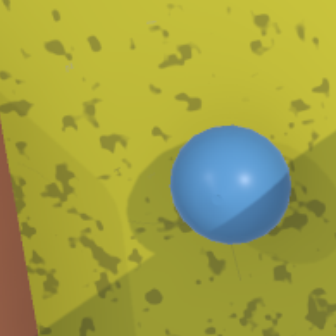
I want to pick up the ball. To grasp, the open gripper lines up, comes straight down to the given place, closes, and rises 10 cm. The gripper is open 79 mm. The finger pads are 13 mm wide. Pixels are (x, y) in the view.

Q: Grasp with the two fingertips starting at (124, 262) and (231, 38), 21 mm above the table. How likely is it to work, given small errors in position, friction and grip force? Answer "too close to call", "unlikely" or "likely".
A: too close to call
